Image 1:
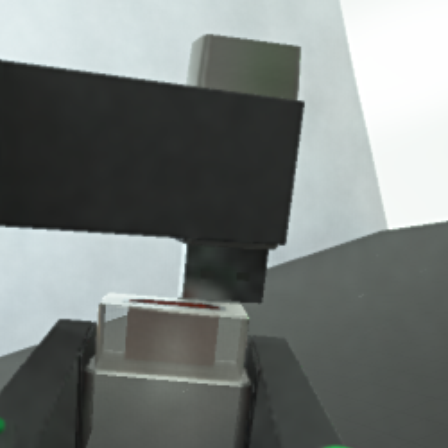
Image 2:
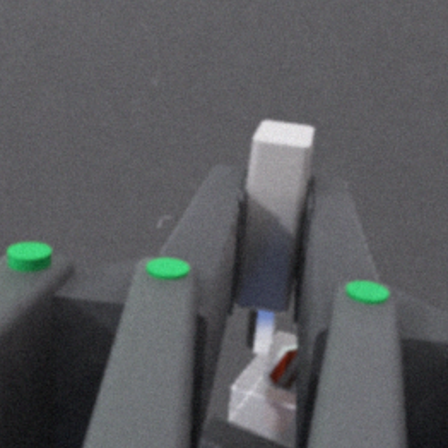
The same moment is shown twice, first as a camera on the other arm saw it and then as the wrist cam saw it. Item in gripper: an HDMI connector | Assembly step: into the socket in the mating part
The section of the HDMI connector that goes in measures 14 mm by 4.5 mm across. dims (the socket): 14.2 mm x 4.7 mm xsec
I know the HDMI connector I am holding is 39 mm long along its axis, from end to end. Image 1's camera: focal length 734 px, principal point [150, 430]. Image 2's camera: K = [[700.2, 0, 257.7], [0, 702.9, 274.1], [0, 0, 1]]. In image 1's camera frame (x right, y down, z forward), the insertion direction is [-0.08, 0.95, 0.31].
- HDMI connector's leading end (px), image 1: [218, 299]
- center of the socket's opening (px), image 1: [174, 303]
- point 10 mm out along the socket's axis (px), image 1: [180, 238]
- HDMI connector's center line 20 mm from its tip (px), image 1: [231, 174]
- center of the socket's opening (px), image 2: [290, 366]
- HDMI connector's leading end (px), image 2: [260, 335]
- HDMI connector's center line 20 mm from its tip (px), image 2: [272, 237]
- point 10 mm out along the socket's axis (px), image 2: [297, 316]
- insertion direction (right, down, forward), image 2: [-0.10, 0.91, 0.41]
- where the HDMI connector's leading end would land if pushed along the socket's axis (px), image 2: [260, 335]
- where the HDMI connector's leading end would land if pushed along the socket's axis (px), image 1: [218, 300]
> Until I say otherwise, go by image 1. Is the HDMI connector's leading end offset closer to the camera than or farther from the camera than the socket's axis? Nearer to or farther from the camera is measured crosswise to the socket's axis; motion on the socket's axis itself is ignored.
farther
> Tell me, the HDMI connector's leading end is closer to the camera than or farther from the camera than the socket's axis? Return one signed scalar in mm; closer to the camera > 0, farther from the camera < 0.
-8.8
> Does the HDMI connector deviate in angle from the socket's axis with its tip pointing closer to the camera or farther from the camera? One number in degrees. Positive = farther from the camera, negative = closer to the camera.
0
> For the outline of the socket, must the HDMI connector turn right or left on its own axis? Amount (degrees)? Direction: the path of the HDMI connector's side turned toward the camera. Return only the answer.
14° left
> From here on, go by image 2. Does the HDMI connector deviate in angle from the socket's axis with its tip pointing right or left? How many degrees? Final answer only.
0°
